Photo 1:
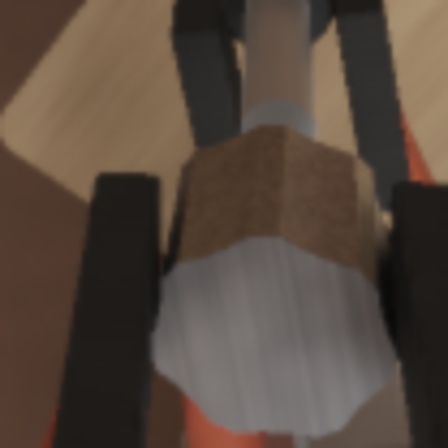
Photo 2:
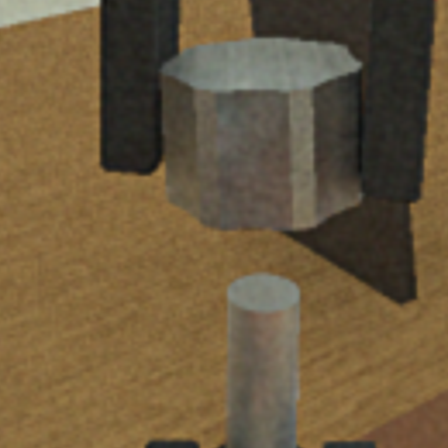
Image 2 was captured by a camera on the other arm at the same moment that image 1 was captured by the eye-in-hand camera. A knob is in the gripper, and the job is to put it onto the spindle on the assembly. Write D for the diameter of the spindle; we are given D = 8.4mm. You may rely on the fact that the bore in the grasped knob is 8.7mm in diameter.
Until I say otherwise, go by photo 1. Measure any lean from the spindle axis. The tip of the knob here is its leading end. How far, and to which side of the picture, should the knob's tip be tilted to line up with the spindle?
3° to the left
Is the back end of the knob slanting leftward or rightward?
It slants leftward.
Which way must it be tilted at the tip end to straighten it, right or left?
left
